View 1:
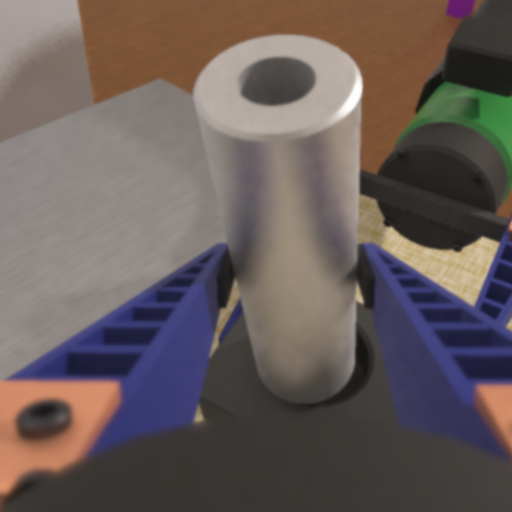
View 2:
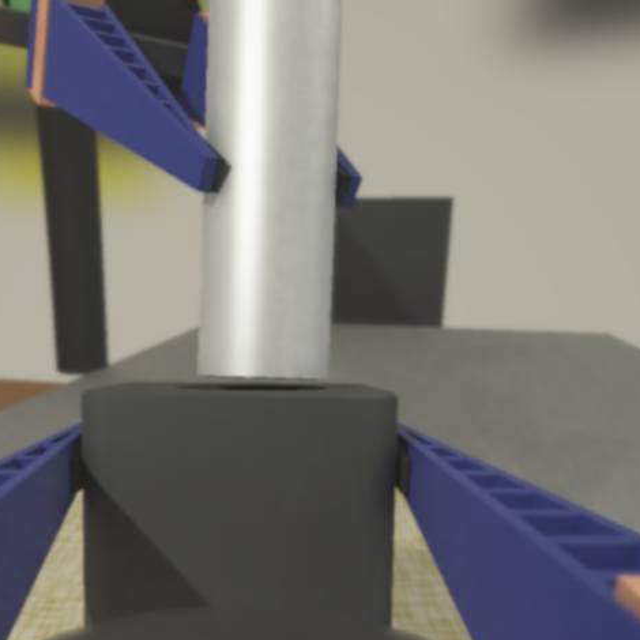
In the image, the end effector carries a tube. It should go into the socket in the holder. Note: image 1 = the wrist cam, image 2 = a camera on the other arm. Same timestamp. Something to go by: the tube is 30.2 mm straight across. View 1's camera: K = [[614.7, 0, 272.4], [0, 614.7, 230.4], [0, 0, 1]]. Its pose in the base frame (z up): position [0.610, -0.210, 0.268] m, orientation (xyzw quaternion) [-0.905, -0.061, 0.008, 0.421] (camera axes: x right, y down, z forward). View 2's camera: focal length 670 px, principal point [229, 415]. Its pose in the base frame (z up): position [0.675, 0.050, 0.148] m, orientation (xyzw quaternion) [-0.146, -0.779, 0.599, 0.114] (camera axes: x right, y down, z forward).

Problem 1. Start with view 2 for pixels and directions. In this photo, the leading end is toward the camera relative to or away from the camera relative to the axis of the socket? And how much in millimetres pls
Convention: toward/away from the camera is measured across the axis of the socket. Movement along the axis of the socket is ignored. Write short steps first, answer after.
View 2: leading end at [262, 377], socket at [250, 387]
View 1: leading end at [305, 357], socket at [318, 355]
Let g be the gap along the axis, d the offset away from view 2's camera, and s the offset to the right in view 2
s ≈ 2.7 mm
In view 2 it looks 2.2 mm out along the axis: 1.0 g + 0.04 d = 2.2
In view 1 it looks -0.7 mm out along the axis: 0.49 g - 0.78 d + 0.39 s = -0.7
Solving: g = 2.1 mm, d = 3.5 mm
Answer: Away, 3.5 mm

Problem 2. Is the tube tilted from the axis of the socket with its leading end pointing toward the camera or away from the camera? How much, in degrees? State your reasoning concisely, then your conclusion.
If it were straight, the tube would be seen about 88° from end-on
It's seen about 91° from end-on
Its rear end leans 91 - 88 = 3° away from the camera, so its leading end points toward the camera
Answer: Toward, 3°
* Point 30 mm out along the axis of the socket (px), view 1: [319, 300]
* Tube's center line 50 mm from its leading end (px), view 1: [294, 259]
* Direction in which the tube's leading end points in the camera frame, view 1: [0.09, 0.64, 0.77]
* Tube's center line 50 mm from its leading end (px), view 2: [270, 159]
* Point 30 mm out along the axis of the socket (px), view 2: [251, 253]
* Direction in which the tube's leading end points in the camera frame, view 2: [-0.03, 1.00, 0.04]
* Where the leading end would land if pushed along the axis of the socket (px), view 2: [262, 386]
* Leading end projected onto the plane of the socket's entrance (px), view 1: [305, 360]

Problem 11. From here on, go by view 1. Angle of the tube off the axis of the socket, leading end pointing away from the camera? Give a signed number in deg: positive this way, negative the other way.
1

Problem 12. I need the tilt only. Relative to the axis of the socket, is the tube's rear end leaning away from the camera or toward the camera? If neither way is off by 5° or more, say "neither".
neither
